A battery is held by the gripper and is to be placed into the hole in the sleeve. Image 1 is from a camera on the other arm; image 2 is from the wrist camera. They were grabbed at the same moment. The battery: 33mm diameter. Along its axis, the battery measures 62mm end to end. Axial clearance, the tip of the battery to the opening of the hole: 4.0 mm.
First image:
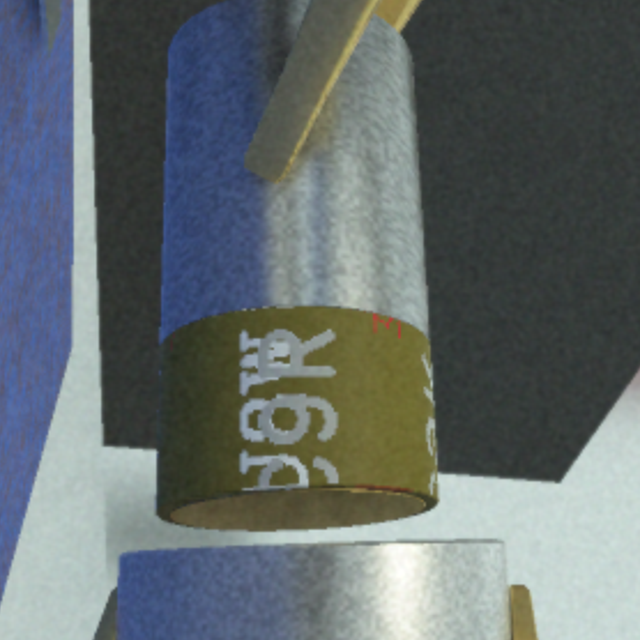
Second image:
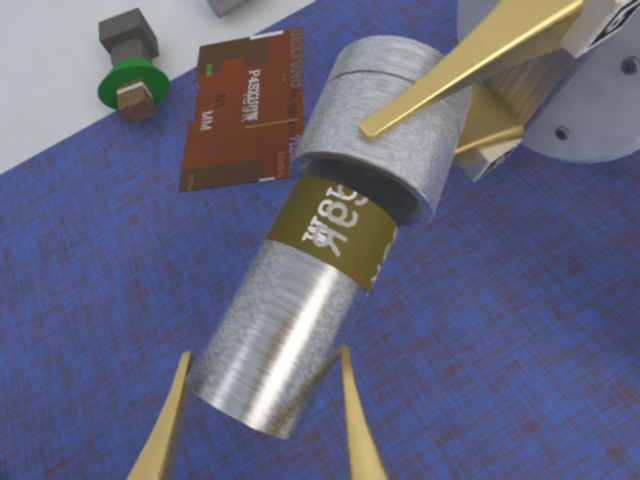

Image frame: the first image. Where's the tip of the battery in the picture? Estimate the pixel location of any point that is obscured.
(300, 513)

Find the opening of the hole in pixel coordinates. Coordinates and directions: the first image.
(317, 546)

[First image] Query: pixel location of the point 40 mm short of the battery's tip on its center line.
(295, 206)

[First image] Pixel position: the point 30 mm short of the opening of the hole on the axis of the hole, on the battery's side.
(315, 294)

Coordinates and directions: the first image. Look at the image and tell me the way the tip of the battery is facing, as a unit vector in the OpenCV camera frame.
[0.06, 0.95, -0.31]

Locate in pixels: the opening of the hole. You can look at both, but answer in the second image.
(358, 196)

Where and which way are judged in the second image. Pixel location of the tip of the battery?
(345, 208)

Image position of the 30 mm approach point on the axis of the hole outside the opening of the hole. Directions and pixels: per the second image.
(320, 293)

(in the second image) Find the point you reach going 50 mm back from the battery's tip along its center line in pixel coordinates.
(262, 368)

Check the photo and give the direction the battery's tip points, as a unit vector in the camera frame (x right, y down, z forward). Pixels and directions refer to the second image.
[0.45, -0.86, 0.23]

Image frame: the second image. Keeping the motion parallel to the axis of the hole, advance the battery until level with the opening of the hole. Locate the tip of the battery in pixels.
(350, 196)

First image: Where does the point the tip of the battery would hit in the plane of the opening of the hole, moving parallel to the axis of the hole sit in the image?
(300, 547)

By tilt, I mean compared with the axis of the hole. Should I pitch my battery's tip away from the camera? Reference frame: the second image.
Yes.

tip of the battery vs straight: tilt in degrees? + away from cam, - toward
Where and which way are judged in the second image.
-2°

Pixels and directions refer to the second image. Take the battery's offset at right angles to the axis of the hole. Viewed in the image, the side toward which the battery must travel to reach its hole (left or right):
Right

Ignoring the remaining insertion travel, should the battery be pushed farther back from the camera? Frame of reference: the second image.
No.

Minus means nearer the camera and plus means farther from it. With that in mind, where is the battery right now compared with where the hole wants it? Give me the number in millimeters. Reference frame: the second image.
+2.4 mm

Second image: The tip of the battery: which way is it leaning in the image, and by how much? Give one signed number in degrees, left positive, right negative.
-6°

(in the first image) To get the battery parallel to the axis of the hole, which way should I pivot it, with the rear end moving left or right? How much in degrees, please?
Right, 1 degree
